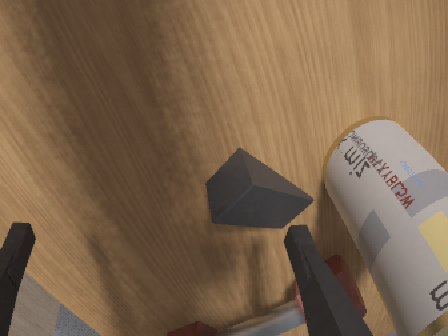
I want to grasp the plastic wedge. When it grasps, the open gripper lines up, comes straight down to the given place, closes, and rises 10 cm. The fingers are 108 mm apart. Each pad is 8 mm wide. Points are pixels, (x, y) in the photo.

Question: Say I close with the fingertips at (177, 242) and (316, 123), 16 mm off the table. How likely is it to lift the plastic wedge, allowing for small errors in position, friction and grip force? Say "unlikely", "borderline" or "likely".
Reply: likely
